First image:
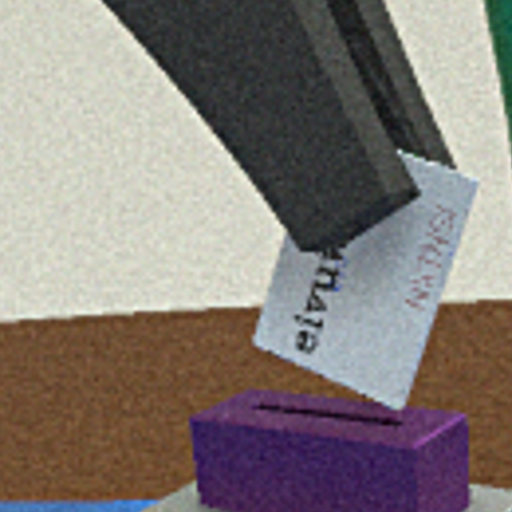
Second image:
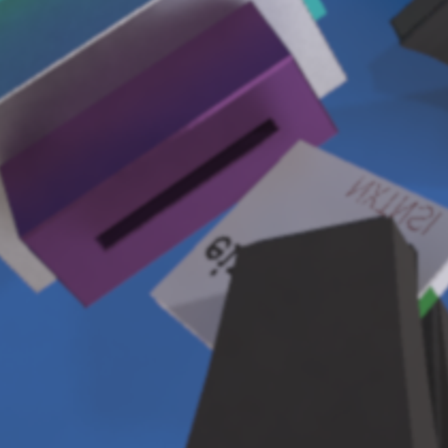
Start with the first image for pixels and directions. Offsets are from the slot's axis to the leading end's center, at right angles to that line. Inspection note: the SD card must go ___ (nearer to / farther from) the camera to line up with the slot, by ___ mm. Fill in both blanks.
Farther from, 3.2 mm

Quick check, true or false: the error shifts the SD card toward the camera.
True

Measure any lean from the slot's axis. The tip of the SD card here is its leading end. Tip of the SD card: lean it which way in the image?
Right

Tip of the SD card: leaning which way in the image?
Left
